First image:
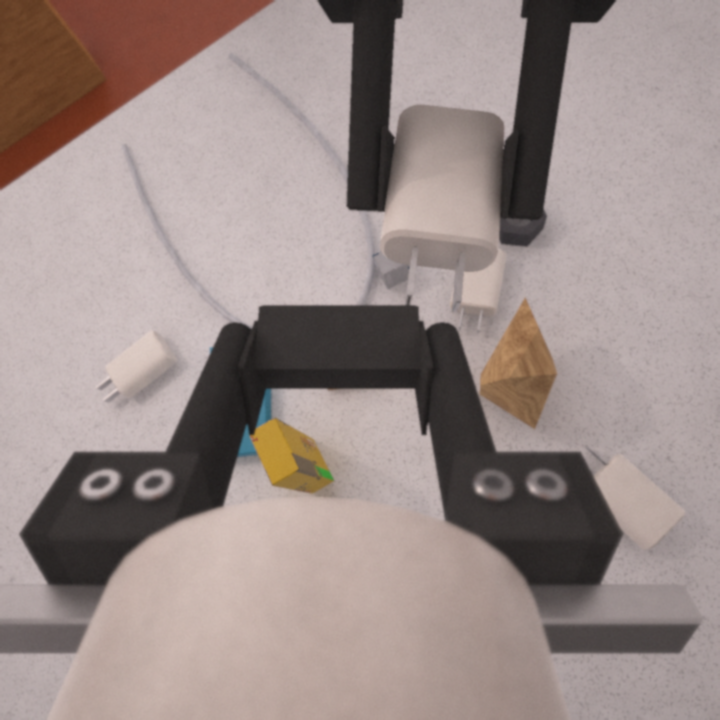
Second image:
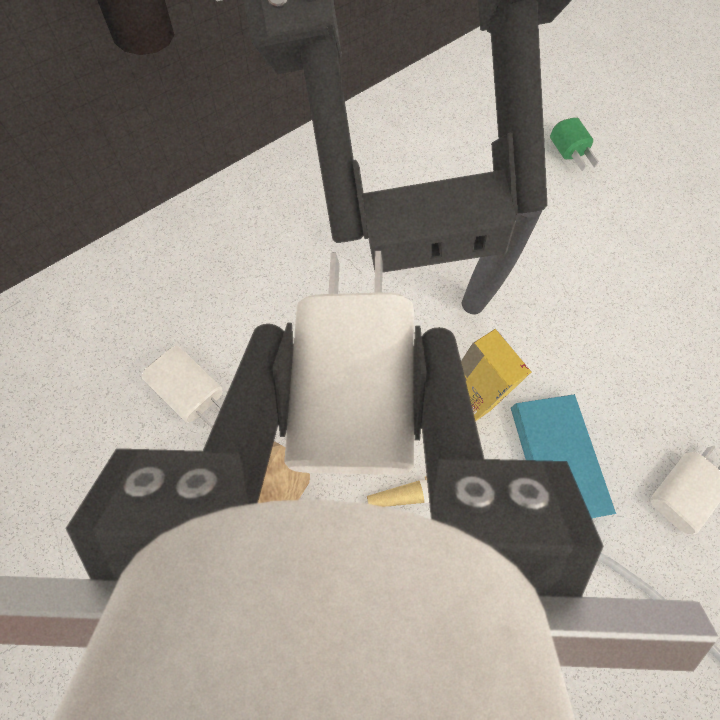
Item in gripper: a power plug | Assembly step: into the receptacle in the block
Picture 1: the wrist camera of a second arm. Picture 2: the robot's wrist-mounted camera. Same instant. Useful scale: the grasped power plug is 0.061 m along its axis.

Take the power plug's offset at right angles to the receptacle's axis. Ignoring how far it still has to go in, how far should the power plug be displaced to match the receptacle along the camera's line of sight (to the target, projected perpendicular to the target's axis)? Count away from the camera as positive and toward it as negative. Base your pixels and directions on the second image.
+6.9 mm

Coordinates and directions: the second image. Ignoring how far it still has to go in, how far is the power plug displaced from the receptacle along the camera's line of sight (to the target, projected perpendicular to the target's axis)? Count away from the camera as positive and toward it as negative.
-6.9 mm

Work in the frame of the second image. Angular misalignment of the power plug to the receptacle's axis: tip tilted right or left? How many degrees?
Right, 8°

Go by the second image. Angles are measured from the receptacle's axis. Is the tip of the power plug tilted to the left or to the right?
The tip is tilted to the right.
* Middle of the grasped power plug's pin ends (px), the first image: (432, 304)
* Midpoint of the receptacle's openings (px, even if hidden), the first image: (322, 316)
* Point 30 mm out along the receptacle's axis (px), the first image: (325, 223)
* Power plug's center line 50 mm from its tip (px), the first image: (447, 154)
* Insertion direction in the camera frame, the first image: [0.00, 0.94, -0.34]
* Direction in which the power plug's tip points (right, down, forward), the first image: [-0.14, 0.93, -0.33]
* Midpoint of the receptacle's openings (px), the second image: (457, 247)
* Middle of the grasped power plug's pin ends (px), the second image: (357, 256)
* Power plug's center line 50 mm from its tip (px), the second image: (350, 428)
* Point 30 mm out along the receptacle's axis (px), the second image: (476, 341)
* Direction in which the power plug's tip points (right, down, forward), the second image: [0.03, -0.94, 0.33]
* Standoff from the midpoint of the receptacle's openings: 1.1 mm
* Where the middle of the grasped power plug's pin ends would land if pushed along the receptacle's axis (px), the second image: (356, 253)
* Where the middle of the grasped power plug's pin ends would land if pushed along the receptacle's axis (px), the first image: (432, 308)
